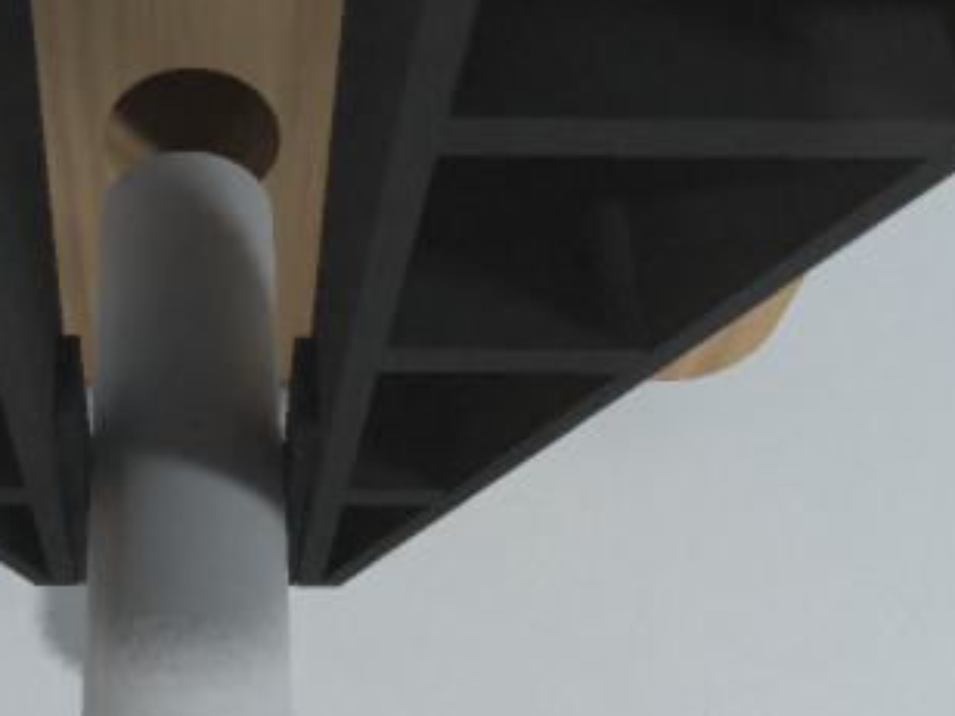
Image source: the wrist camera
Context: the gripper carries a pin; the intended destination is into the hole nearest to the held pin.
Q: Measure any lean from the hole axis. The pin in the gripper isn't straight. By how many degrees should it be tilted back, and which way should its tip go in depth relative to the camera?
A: 2°, tip toward the camera
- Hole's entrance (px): (192, 141)
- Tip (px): (186, 220)
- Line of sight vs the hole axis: 43°
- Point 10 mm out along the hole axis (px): (191, 231)
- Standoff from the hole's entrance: 9.4 mm
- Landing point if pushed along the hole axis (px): (186, 136)
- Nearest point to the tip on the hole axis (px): (192, 225)
